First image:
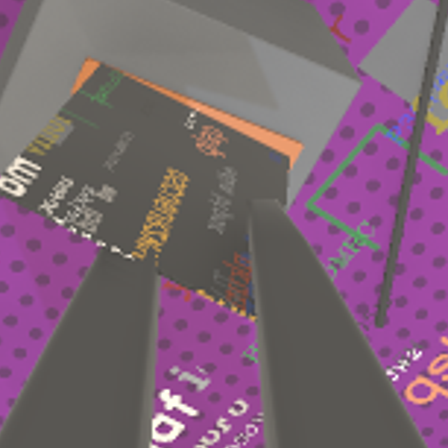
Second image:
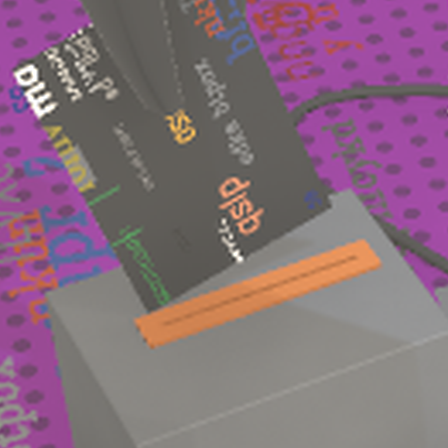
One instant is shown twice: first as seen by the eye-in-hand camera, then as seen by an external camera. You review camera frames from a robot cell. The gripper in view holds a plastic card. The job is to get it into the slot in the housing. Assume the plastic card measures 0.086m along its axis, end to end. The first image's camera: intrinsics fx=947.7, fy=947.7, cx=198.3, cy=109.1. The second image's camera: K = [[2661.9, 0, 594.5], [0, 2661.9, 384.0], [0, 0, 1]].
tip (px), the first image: (195, 111)
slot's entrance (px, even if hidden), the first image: (190, 120)
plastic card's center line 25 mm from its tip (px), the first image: (182, 142)
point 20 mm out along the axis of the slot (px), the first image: (197, 155)
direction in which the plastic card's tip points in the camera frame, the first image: [0.12, -0.29, 0.95]
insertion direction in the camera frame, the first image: [-0.10, -0.43, 0.90]
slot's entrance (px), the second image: (259, 291)
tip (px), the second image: (240, 259)
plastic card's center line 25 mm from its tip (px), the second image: (206, 192)
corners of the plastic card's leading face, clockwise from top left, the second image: (152, 309), (326, 208), (328, 210), (153, 311)
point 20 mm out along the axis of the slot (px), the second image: (252, 231)
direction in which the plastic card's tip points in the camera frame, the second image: [0.24, 0.63, 0.74]
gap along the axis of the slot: 7 mm
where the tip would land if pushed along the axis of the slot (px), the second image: (243, 280)
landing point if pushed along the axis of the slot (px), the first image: (193, 99)

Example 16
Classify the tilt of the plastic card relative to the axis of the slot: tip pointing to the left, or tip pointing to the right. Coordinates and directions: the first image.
right

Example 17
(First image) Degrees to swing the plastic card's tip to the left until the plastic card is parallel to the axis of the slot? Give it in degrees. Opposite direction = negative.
10.7

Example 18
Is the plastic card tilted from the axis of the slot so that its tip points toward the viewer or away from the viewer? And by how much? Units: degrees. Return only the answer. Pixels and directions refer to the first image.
10.5° away

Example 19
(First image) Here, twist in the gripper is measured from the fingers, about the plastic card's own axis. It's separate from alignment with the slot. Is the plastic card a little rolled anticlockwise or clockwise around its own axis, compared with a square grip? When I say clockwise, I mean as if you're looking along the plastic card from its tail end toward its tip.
clockwise

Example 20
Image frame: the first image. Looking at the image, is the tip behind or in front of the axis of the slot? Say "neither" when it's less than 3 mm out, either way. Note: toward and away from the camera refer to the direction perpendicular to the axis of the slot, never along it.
in front

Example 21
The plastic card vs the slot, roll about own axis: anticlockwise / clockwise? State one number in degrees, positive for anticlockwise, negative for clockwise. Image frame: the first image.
0.1
